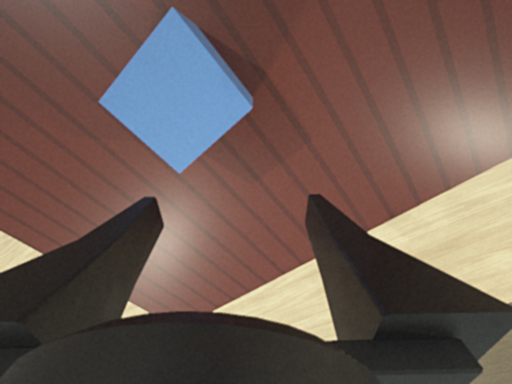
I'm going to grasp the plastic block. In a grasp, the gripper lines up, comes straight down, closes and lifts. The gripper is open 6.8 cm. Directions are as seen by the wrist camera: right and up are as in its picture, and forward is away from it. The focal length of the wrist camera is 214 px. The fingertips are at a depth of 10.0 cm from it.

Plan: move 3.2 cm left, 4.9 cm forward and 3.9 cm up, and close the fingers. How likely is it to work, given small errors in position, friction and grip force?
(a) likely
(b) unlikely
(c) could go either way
b

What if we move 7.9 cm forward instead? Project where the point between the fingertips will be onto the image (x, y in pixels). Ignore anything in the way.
(243, 202)

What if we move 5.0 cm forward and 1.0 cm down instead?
(241, 218)

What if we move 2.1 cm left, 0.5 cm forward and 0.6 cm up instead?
(191, 197)

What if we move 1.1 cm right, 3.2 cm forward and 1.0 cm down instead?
(256, 222)

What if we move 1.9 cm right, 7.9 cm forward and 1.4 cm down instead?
(266, 218)

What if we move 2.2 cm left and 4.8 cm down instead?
(187, 314)

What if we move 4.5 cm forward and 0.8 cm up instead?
(240, 192)

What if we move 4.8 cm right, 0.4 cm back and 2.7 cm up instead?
(340, 151)
